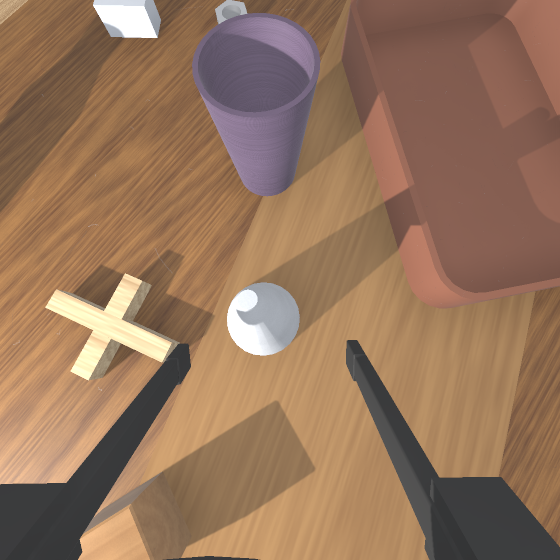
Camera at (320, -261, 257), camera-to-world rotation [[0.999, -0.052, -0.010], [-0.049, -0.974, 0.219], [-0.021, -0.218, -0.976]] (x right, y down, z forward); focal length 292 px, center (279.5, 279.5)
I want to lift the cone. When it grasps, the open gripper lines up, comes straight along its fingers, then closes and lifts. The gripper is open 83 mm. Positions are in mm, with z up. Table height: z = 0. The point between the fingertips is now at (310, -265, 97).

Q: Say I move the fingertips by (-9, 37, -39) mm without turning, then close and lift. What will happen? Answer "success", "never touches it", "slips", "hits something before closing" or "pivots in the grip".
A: success

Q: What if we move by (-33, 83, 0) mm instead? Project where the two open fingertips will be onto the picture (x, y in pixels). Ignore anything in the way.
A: (137, 214) and (275, 210)

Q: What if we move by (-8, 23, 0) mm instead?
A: (175, 313) and (326, 310)

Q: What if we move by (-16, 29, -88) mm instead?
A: (205, 318) and (303, 315)

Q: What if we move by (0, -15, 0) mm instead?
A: (189, 385) and (348, 382)

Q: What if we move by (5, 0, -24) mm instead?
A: (211, 353) and (346, 350)

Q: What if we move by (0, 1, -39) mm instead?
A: (209, 351) and (334, 348)

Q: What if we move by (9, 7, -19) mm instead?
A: (215, 341) and (353, 338)
